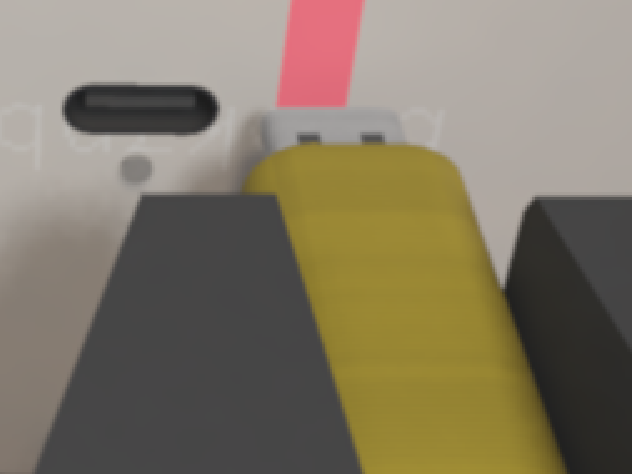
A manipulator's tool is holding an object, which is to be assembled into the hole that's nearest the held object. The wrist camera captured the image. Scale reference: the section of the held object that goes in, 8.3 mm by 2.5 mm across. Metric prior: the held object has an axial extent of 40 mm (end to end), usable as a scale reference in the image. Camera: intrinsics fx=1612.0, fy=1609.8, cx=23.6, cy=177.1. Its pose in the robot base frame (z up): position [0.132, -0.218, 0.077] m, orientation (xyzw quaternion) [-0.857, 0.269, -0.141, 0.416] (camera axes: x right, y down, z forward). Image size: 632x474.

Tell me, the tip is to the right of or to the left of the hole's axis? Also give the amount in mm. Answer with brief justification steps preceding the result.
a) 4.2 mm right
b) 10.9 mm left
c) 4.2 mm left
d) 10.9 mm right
Tip at (329, 122), hole at (141, 109)
Gap along the axis ≈ 2.3 mm
Pushed straight in, it lands at (323, 99)
Its miss has a component of 181.1 px to the right
Scale that way ≈ 16.66 px/mm
Offset = 181.1 / 16.66 = 10.9 mm
Answer: d
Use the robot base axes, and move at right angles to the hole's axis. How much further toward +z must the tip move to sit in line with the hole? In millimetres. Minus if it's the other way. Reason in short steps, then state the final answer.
Move to the right ≈ -10.9 mm, along [0.79, -0.56, 0.24]
Move further from the camera ≈ -1.8 mm, along [0.20, -0.14, -0.97]
z: -10.9 × 0.24 + -1.8 × -0.97 = -0.9 mm
Answer: -0.9
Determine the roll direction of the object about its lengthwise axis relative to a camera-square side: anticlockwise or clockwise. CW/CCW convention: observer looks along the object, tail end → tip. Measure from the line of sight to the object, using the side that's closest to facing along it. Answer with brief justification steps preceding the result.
Across its tip, its midline runs from (260, 121) to (397, 122)
Square to the camera, that would run from (261, 139) to (397, 104)
So it's rolled about 19° clockwise
Answer: Clockwise
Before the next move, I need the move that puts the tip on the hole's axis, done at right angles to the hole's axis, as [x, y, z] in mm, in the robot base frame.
[-9.0, 6.3, -0.9]
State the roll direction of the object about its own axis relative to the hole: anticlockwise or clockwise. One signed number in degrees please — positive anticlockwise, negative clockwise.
0
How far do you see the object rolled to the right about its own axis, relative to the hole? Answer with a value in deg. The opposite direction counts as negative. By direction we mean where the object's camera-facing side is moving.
0
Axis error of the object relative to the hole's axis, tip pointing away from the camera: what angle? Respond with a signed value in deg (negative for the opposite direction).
0
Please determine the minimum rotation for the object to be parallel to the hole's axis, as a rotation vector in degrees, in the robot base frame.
[0, 0, 0]
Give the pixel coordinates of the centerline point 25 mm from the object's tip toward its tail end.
(410, 435)
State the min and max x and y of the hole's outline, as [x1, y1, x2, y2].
[68, 88, 213, 130]
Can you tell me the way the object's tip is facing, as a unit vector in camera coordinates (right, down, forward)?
[-0.01, -0.62, 0.79]
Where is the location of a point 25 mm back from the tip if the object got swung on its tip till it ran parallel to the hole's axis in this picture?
(410, 433)
